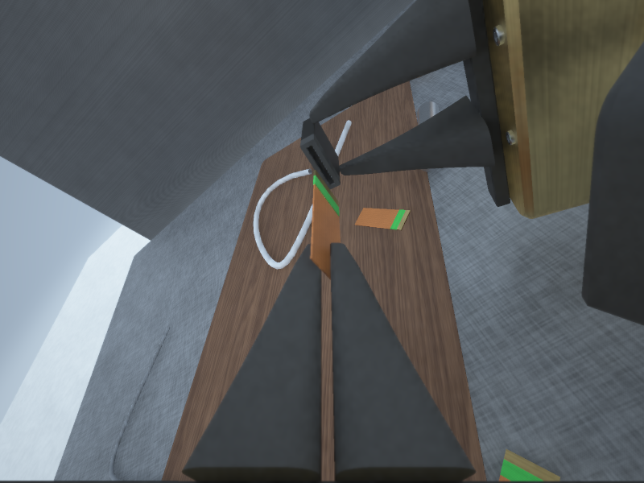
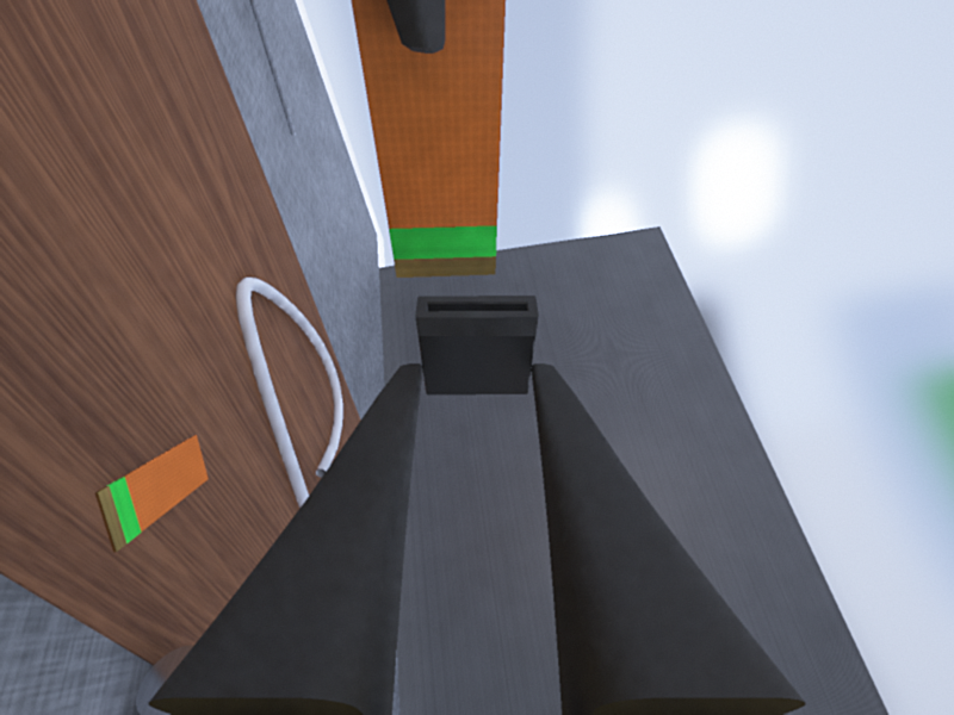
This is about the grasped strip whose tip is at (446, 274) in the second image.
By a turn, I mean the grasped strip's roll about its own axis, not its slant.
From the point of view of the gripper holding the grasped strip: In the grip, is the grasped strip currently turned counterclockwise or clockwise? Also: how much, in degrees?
31° counterclockwise
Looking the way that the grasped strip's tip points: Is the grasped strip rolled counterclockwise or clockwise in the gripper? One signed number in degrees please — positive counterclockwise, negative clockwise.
31
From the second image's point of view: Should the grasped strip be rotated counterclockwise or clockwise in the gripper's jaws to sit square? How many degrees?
31° clockwise
